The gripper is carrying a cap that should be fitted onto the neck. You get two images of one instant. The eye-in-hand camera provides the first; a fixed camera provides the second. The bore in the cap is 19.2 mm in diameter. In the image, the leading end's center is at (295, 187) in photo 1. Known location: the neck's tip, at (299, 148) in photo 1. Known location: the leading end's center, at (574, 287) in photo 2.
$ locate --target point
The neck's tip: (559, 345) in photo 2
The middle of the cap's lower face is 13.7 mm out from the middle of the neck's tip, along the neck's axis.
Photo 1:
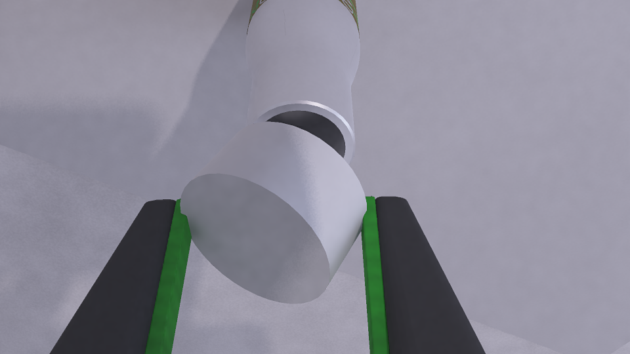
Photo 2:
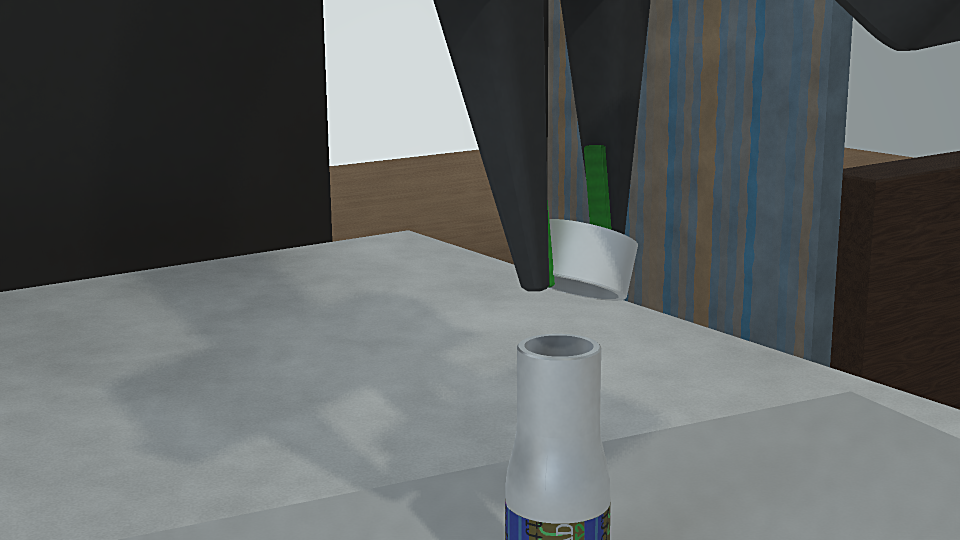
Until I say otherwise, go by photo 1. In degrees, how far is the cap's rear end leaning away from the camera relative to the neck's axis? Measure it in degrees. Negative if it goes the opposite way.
3

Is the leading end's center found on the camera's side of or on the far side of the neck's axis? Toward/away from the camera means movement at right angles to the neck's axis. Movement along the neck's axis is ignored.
camera's side

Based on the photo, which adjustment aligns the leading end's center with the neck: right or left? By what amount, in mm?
right, 0.4 mm

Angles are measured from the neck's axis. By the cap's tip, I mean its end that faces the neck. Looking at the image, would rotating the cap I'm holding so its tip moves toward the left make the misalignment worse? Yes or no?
No

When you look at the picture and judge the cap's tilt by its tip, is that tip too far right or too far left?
The tip is too far right.
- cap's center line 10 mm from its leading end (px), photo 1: (259, 233)
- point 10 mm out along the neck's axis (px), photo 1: (297, 189)
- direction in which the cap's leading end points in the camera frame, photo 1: [0.45, -0.60, 0.66]
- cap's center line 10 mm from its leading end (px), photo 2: (584, 242)
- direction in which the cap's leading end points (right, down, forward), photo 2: [-0.23, 0.96, -0.15]
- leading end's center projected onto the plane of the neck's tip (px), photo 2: (574, 348)
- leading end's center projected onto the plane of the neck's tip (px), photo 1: (297, 130)

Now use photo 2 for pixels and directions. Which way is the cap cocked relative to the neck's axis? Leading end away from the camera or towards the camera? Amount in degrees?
towards, 24°

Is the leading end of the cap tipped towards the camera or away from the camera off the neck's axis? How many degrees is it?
towards, 24°

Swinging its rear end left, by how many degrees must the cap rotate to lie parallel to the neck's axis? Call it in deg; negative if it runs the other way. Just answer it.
12

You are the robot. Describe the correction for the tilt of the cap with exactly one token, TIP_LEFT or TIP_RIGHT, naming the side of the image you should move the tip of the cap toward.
TIP_RIGHT
